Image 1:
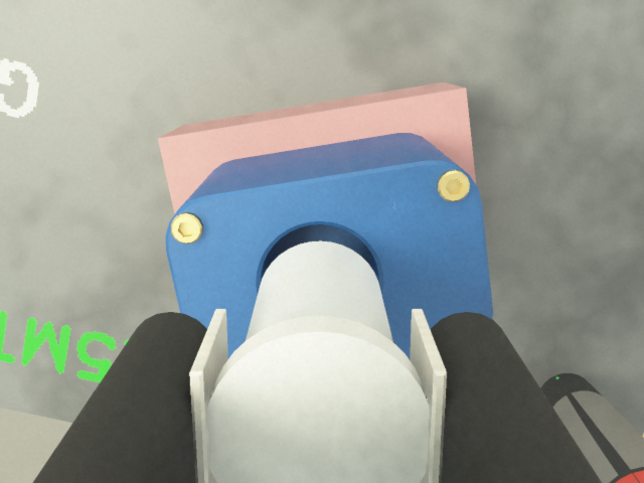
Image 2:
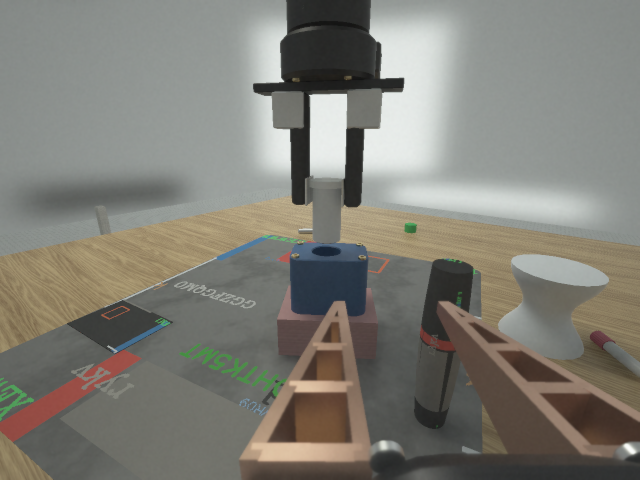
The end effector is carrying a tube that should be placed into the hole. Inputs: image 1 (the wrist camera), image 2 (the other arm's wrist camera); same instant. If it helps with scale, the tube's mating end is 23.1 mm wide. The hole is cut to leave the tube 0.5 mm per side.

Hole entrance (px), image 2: (326, 250)
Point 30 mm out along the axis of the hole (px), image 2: (326, 215)
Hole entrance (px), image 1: (319, 283)
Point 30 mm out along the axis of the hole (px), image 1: (319, 343)
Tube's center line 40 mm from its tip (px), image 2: (327, 191)
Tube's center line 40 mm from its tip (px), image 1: (318, 401)
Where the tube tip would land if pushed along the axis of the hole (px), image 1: (319, 282)
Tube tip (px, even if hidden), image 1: (319, 298)
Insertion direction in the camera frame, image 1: [0.00, -0.26, 0.96]
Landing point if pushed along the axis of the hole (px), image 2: (326, 250)
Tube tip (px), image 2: (326, 239)
